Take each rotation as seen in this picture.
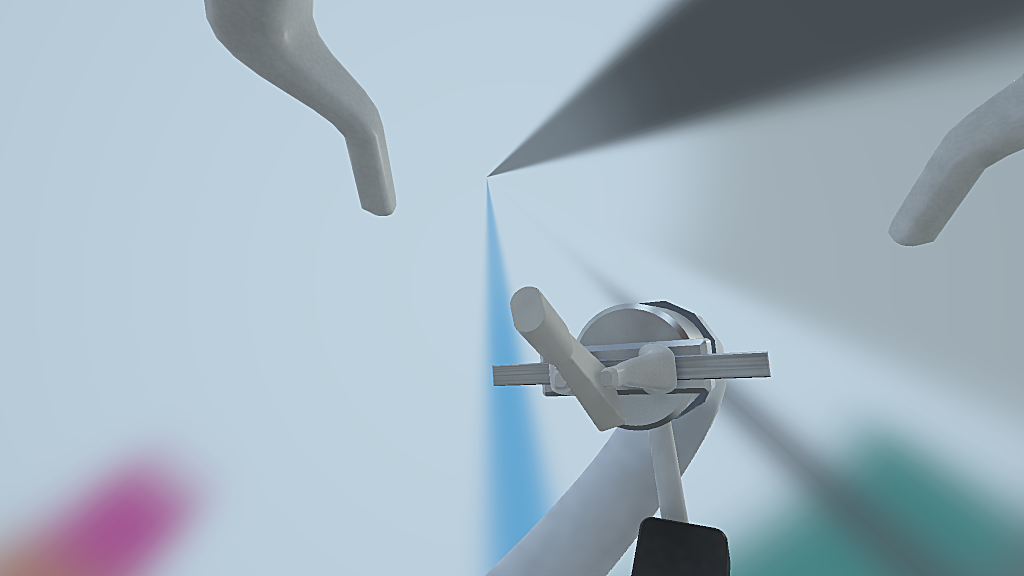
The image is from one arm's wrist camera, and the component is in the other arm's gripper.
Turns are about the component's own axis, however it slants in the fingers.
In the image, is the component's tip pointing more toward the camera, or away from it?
toward
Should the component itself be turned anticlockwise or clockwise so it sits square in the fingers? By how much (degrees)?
clockwise, 19 degrees
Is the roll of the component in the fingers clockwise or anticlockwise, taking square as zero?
anticlockwise
